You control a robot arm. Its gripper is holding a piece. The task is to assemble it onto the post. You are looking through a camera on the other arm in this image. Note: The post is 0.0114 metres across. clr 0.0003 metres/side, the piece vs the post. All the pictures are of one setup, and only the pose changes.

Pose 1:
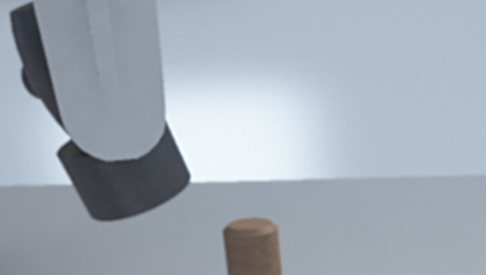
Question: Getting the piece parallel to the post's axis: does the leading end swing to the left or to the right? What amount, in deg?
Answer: Left, 16°

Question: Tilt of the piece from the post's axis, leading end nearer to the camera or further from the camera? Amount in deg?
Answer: Further, 7°

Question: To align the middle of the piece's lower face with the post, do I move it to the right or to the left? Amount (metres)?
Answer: Right, 0.0209 m

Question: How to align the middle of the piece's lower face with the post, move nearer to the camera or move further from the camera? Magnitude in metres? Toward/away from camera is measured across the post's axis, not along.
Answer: Nearer, 0.0107 m

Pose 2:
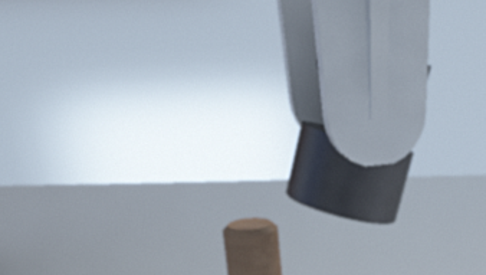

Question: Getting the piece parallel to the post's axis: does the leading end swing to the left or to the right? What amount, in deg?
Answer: Right, 17°

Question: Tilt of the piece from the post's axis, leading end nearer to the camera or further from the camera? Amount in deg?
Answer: Nearer, 3°

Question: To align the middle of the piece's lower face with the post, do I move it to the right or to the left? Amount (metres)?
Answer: Left, 0.0185 m

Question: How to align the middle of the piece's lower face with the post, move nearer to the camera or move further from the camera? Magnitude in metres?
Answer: Further, 0.0086 m

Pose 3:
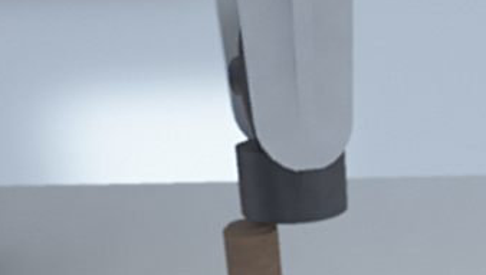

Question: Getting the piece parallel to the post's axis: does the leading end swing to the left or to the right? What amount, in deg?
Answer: 0°

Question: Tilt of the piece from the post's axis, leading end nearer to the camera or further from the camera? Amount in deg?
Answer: 0°

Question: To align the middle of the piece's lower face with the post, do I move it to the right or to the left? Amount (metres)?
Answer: Left, 0.0096 m

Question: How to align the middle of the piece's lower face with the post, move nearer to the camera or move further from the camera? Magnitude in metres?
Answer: Nearer, 0.0017 m

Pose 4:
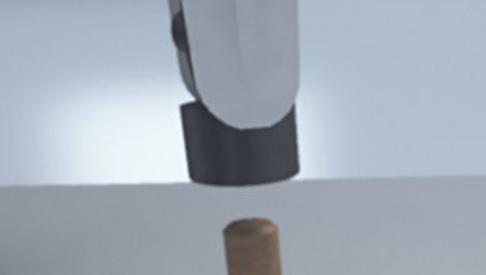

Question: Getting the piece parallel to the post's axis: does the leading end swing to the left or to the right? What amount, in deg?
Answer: 0°

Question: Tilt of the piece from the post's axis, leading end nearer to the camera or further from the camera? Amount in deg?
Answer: 0°

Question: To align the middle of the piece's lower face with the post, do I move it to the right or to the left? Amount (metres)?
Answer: Left, 0.0001 m

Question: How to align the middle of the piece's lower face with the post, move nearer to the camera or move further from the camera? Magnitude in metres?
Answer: Nearer, 0.0001 m
